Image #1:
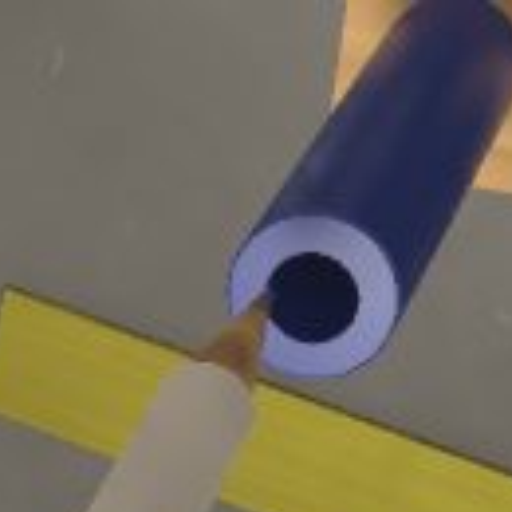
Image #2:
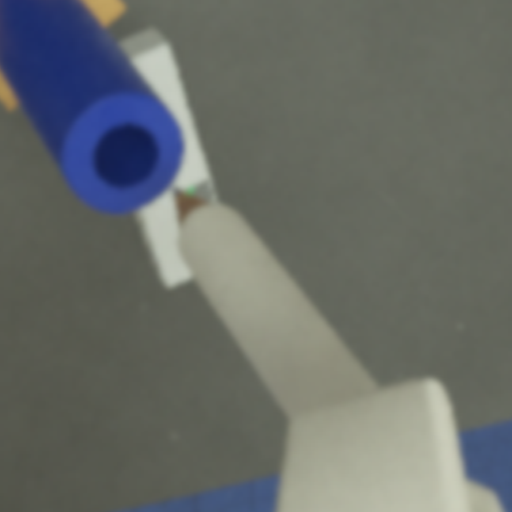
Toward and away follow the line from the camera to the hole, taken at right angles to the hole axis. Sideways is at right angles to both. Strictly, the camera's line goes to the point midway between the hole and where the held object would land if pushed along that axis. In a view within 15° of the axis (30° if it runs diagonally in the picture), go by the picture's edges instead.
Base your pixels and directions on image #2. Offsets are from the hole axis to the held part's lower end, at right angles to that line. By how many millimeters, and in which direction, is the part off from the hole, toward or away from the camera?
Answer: 3.7 mm away from the camera

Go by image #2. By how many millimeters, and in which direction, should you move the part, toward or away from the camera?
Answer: 3.7 mm toward the camera

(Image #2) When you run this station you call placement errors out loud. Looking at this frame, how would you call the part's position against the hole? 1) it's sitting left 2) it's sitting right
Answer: 2

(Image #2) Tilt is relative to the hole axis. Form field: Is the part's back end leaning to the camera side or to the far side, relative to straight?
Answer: The back end leans 7° to the camera side.

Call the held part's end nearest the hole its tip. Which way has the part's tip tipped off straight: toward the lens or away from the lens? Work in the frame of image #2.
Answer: Away from the lens, by 7°.

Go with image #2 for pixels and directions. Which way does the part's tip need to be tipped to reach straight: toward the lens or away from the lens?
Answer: Toward the lens, by 7°.
